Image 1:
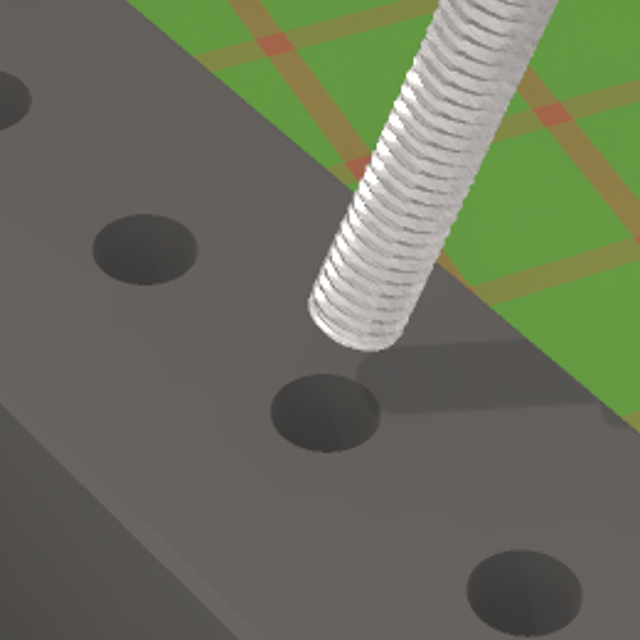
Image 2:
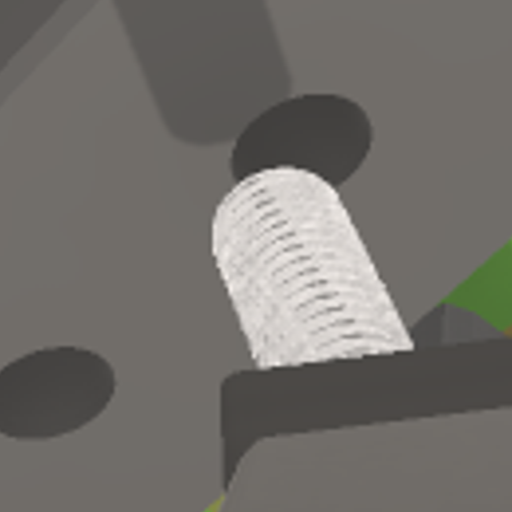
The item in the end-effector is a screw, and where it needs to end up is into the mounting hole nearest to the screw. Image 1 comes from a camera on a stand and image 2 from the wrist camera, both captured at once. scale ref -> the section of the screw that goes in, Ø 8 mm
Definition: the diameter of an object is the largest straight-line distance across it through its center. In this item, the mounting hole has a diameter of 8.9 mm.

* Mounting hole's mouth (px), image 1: (325, 412)
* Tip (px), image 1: (353, 318)
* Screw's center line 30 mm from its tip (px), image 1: (491, 16)
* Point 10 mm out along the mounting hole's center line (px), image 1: (330, 320)
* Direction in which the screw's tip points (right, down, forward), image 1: [-0.34, 0.65, 0.69]
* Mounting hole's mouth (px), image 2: (301, 149)
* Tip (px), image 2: (277, 225)
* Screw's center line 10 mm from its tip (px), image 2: (316, 316)
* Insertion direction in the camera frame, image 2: [-0.25, -0.68, 0.69]
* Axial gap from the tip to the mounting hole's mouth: 7 mm
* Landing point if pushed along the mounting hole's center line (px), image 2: (242, 143)
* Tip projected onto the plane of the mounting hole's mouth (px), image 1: (350, 383)
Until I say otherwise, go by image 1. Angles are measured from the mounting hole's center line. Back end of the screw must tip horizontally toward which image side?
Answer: Left
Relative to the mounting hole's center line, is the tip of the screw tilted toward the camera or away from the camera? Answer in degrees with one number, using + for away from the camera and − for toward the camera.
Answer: -3
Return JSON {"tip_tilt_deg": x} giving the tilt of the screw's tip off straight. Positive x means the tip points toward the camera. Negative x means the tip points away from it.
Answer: {"tip_tilt_deg": 3}
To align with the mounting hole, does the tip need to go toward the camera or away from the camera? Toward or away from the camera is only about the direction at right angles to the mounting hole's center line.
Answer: Toward
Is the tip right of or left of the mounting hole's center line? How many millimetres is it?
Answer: Right, 2 mm
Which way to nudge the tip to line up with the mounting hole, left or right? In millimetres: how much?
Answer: Left, 2 mm
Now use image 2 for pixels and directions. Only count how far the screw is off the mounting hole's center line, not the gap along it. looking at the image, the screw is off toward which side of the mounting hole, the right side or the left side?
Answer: the left side
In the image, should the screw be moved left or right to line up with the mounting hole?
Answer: Right
